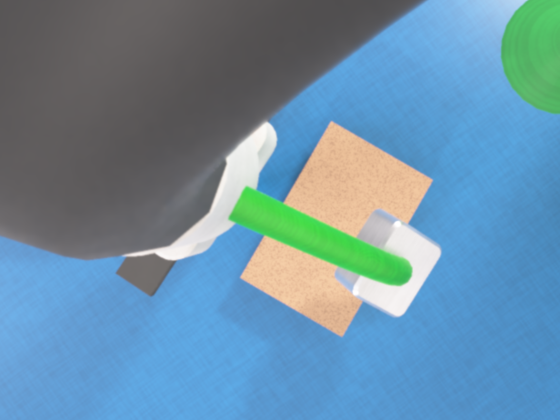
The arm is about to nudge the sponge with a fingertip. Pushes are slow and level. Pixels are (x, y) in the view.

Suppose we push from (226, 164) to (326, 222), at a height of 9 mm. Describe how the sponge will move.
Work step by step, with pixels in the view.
In the view, it goes mostly right.
The center of mass is at (337, 228).
The push's line passes through the center of mass.
Pushing right, through the center of mass, slides it with almost no turn.
Answer: It slides along with almost no turn.
